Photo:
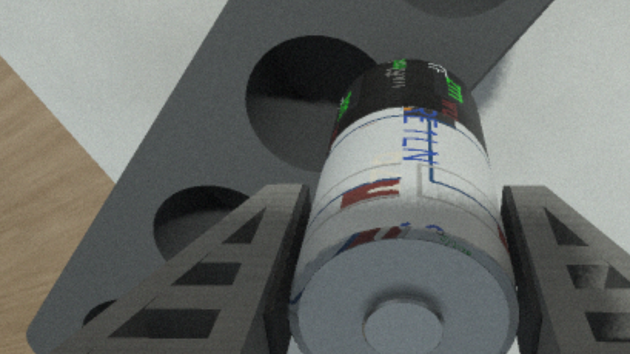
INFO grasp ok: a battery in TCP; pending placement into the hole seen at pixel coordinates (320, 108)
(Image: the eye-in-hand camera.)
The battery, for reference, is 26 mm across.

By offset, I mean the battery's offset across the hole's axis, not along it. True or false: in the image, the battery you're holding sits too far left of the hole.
False

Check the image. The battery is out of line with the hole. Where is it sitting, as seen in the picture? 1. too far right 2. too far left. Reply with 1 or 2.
1

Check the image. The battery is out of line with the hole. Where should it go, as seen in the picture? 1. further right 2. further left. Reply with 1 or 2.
2
